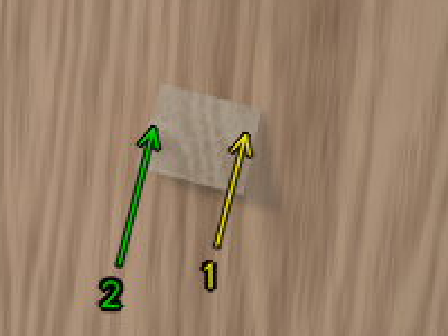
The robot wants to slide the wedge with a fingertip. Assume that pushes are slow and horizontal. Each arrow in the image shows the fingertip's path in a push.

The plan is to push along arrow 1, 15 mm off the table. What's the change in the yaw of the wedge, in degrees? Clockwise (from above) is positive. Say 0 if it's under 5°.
-45
